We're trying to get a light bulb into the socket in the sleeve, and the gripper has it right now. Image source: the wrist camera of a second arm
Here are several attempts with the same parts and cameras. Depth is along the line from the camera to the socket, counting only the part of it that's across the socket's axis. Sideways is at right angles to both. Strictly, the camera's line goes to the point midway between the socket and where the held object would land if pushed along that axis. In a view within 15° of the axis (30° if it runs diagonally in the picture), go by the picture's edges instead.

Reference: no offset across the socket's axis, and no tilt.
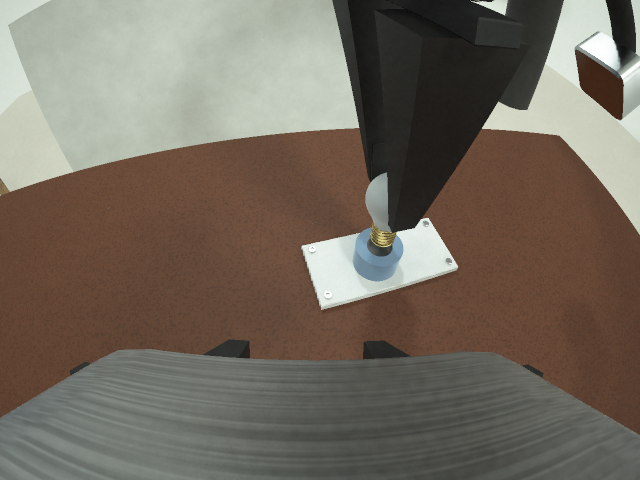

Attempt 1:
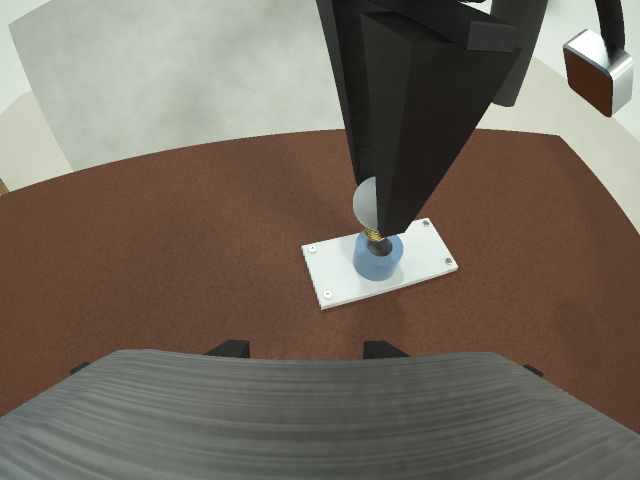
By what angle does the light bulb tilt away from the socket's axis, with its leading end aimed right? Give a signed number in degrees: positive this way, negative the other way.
1.4

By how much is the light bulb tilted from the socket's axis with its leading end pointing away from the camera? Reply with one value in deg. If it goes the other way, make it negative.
15.2
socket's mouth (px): (379, 245)

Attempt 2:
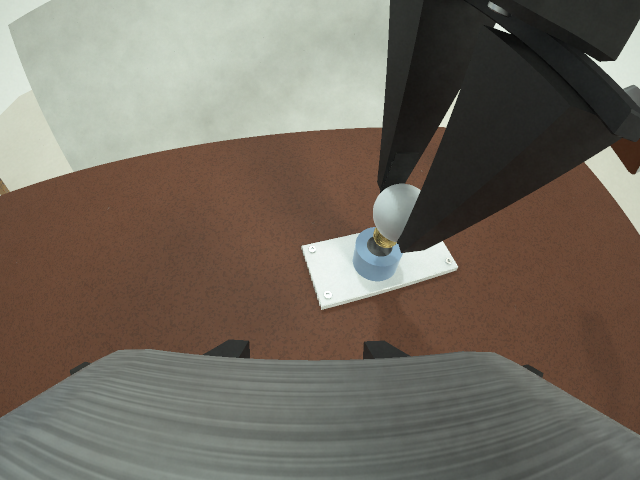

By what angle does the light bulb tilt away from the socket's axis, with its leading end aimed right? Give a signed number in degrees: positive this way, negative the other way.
-8.3

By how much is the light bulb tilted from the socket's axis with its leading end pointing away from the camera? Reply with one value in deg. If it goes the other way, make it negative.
16.8
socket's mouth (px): (379, 245)

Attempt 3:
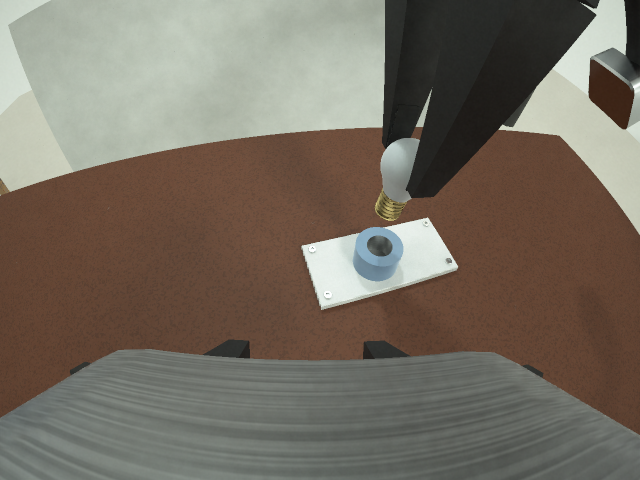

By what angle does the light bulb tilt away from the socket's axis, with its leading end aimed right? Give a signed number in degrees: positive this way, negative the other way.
-9.7

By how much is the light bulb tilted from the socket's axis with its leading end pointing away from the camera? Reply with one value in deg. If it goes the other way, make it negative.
-4.3
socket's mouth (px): (379, 245)

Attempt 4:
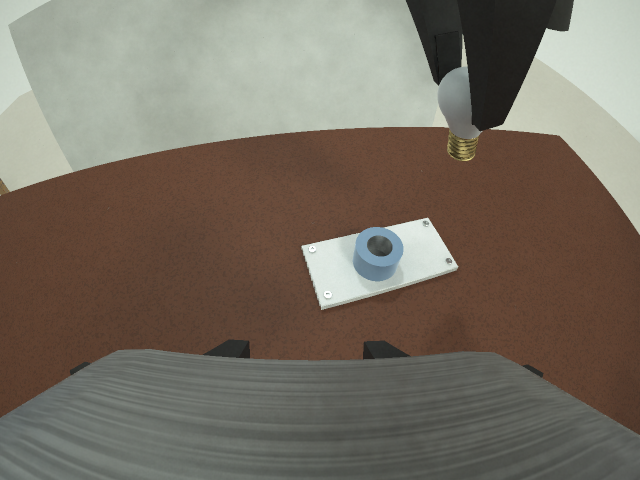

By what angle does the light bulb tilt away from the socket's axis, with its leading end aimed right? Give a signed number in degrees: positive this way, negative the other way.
9.0

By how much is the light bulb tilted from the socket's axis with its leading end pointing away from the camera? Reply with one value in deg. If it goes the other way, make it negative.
10.4
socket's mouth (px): (379, 245)

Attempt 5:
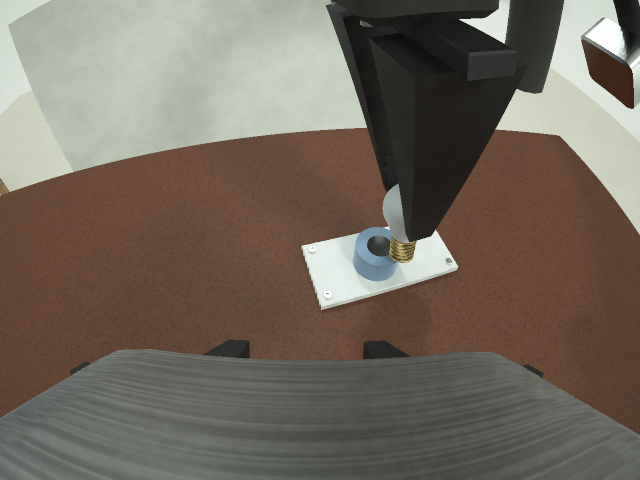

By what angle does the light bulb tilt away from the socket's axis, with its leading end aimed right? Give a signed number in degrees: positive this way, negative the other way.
7.7

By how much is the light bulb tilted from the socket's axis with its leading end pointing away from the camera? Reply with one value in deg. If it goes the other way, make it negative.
-12.6
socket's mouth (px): (379, 245)

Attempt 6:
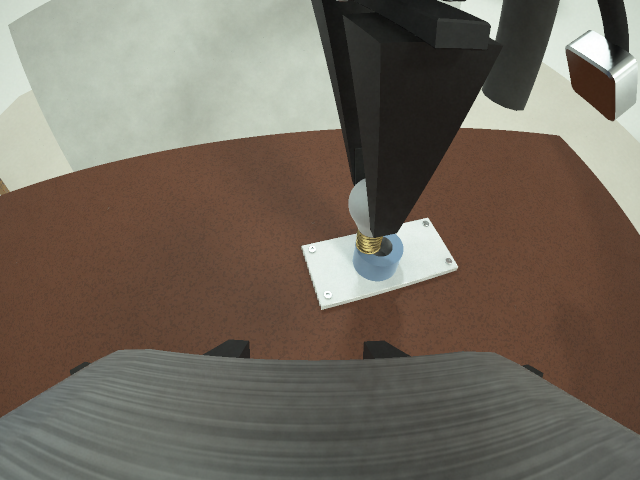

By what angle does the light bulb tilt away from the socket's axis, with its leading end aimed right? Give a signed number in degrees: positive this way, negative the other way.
1.5

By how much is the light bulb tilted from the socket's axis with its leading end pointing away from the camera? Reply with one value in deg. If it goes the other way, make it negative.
-3.8
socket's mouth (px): (379, 245)

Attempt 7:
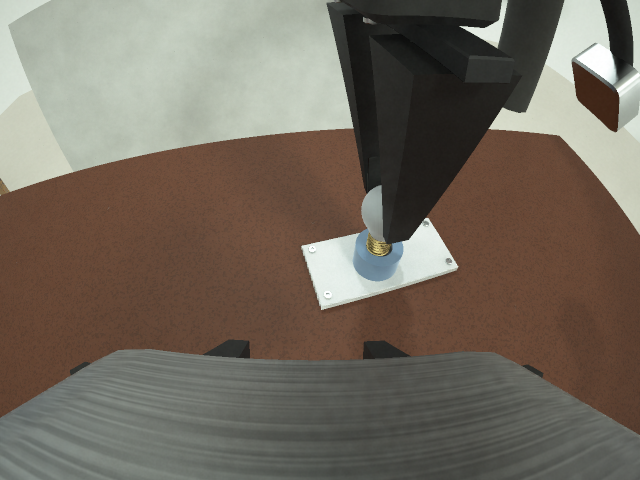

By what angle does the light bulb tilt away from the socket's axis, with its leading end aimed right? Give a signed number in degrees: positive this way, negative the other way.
-0.3

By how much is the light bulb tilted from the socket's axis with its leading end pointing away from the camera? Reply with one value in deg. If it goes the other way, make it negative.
0.5
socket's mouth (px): (379, 245)
